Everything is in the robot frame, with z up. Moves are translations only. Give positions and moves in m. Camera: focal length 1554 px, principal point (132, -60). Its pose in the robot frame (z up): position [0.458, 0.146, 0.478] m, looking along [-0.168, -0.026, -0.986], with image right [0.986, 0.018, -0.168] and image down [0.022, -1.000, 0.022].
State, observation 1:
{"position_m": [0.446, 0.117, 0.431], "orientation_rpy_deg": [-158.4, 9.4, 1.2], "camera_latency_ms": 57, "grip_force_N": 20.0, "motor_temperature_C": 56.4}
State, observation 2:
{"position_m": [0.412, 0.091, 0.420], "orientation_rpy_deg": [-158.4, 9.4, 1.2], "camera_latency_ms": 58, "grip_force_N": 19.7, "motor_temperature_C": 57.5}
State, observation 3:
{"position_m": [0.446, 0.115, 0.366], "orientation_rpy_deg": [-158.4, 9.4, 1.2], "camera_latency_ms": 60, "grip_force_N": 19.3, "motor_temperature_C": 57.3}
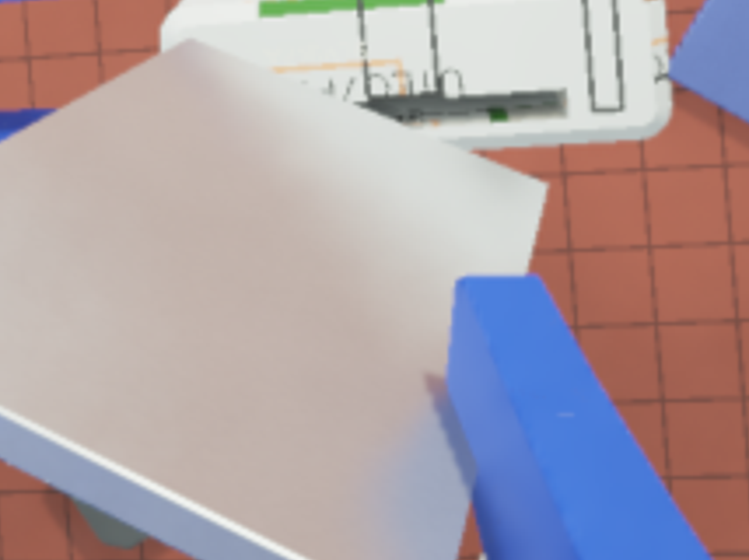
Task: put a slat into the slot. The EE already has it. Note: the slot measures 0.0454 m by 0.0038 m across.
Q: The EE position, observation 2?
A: [0.412, 0.091, 0.420]

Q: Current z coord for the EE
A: 0.366

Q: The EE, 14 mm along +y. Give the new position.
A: [0.446, 0.129, 0.366]
